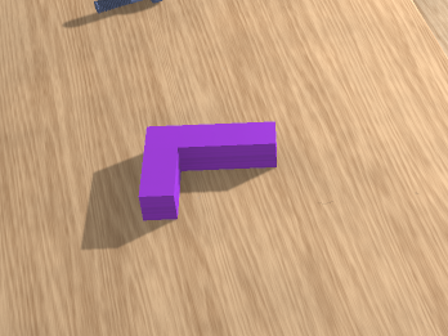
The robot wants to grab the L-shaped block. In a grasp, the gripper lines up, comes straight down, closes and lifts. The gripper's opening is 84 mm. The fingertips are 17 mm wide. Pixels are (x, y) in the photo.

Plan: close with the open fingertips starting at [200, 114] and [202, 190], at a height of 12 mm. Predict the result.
It's held firmly, and lifts cleanly.
